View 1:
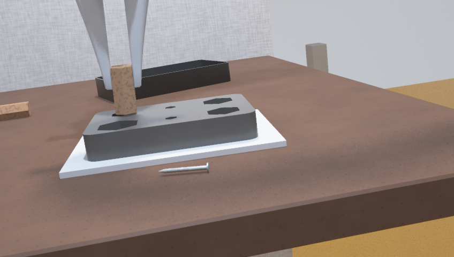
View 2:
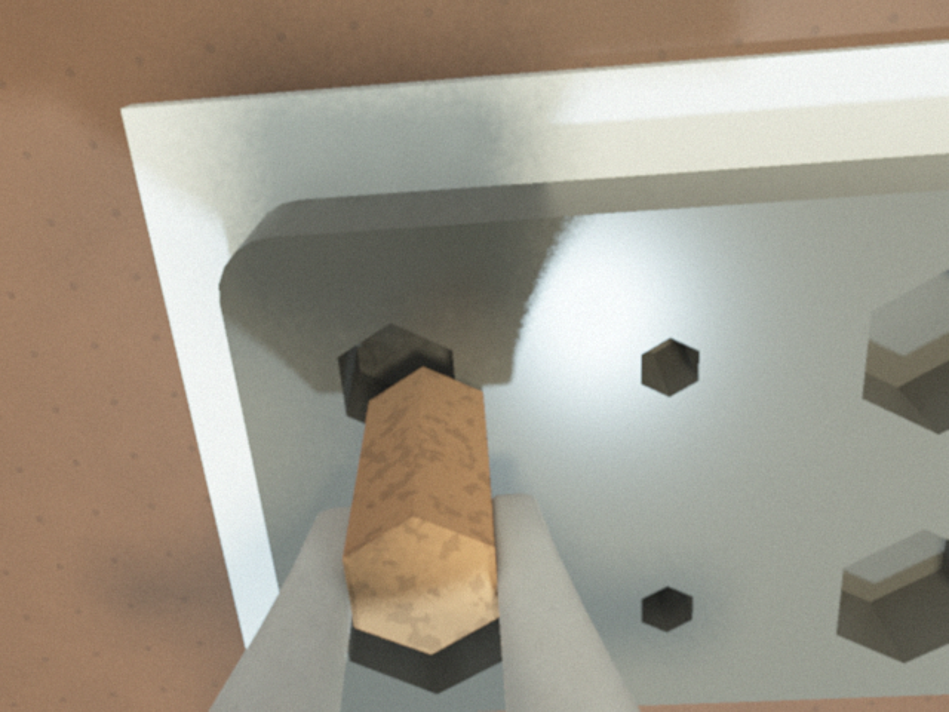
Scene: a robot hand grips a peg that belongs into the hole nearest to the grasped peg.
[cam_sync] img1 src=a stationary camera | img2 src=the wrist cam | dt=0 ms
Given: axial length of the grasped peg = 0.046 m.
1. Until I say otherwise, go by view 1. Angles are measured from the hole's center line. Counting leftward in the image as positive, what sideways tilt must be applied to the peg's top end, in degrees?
3°

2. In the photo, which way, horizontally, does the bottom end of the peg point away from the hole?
Left

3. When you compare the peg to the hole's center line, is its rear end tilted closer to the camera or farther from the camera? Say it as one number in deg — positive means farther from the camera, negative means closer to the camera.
-1

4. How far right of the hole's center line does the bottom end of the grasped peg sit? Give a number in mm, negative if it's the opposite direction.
4.2

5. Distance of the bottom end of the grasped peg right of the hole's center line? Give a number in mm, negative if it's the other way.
4.2

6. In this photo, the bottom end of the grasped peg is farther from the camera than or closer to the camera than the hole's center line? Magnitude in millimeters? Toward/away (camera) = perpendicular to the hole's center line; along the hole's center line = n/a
closer, 7.9 mm

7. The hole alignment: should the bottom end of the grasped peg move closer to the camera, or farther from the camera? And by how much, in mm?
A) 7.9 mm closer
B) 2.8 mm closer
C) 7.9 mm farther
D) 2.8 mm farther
C
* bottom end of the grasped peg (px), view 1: (126, 113)
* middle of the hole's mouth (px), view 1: (122, 113)
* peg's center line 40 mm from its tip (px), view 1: (121, 72)
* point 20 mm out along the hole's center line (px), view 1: (119, 94)
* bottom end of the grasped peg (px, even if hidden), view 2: (429, 423)
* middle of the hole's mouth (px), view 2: (398, 383)
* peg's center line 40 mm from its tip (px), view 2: (423, 562)
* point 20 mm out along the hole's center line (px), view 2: (385, 439)
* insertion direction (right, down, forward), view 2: [0.03, -0.42, 0.91]
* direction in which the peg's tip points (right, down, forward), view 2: [-0.02, -0.43, 0.90]
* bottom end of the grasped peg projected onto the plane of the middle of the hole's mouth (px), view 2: (430, 418)
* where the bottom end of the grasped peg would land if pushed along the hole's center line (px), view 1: (126, 114)
